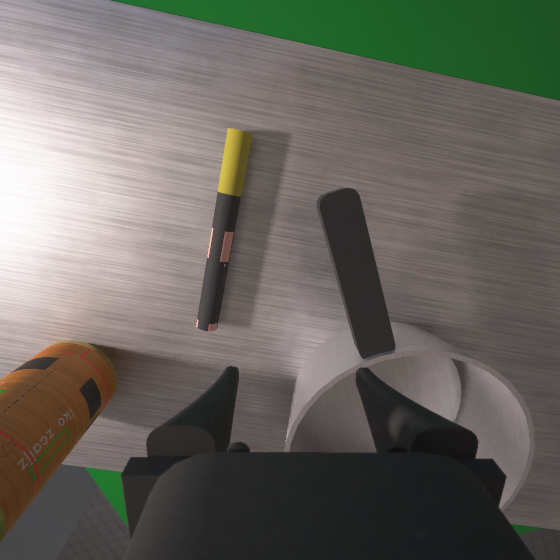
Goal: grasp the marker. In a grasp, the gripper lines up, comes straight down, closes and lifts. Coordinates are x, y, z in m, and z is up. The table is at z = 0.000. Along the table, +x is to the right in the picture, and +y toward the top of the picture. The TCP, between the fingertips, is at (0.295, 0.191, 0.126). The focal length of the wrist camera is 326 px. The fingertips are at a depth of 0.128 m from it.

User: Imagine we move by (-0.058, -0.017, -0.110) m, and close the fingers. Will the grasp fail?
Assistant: Yes.

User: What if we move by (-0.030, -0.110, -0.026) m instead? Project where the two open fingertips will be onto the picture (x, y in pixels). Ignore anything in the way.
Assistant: (197, 524) and (279, 524)
